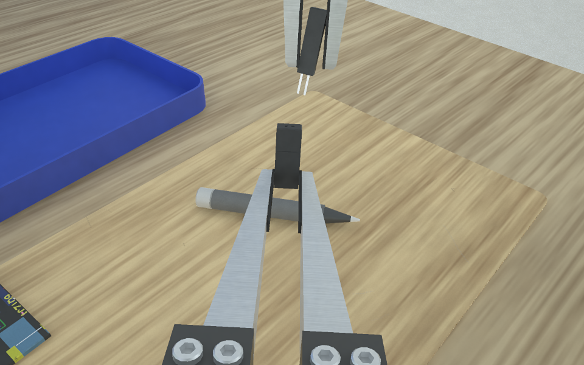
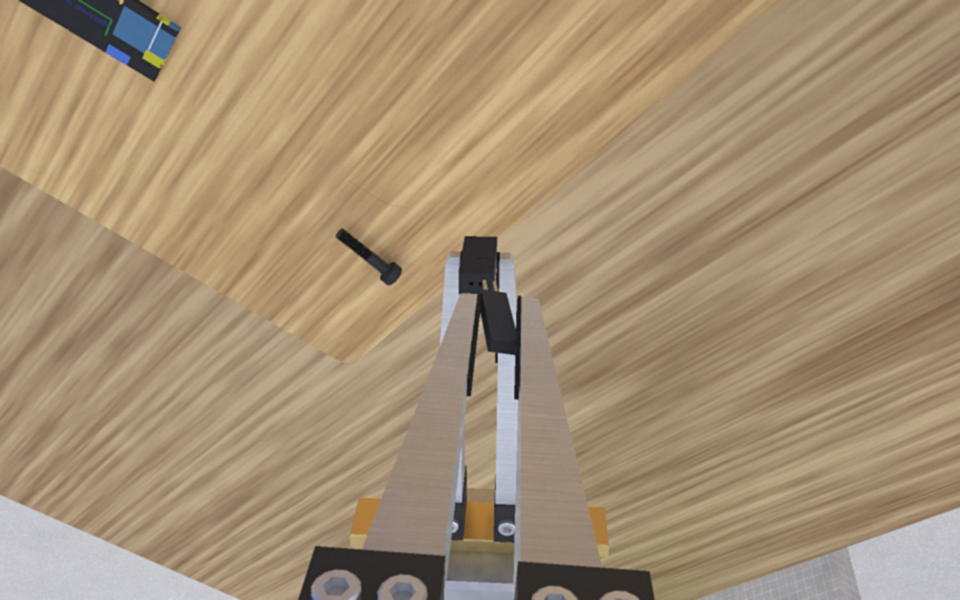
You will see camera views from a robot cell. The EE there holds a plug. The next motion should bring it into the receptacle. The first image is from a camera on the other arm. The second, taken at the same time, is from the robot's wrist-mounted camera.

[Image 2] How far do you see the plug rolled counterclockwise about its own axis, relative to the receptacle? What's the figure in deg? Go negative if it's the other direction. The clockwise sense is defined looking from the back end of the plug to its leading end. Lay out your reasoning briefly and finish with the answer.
Across its leading end, its midline runs from (482, 281) to (495, 283)
Matched to the receptacle, that would run from (482, 282) to (495, 281)
So it's rolled about 12° clockwise
Answer: -12
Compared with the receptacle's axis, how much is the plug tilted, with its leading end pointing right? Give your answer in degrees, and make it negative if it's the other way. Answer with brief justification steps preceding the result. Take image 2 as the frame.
Leading end at (488, 282)
30 mm back along its center line: (503, 345)
If it were straight, that would be at (482, 344)
The difference has a component of 20.4 px right
At about 4.73 px/mm, that's 20.4 / 4.73 = 4.3 mm
Its back end leans asin(4.3 / 30) = 8° that way, so its leading end points left
Answer: -8
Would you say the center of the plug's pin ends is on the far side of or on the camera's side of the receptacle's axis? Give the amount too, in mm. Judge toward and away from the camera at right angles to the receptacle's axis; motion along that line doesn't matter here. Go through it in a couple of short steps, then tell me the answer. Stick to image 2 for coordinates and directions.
Image 2: leading end at (488, 282), receptacle at (476, 284)
Image 1: leading end at (301, 94), receptacle at (289, 126)
Let g be the gap along the axis, d the offset away from image 2's camera, and s the offset to the right in image 2
s ≈ 3.1 mm
In image 2 it looks -0.9 mm out along the axis: 0.45 g + 0.89 d - 0.01 s = -0.9
In image 1 it looks 12.0 mm out along the axis: 0.95 g - 0.3 d - 0.03 s = 12.0
Solving: g = 10.7 mm, d = -6.4 mm
Answer: camera's side, 6.4 mm
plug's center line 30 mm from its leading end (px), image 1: (319, 10)
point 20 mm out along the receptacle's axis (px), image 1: (292, 71)
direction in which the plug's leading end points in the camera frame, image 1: [-0.20, 0.89, 0.41]
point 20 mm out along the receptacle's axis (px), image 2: (471, 321)
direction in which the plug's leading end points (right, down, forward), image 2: [-0.09, -0.47, 0.88]
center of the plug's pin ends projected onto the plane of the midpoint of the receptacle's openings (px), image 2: (490, 263)
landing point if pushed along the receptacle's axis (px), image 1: (299, 121)
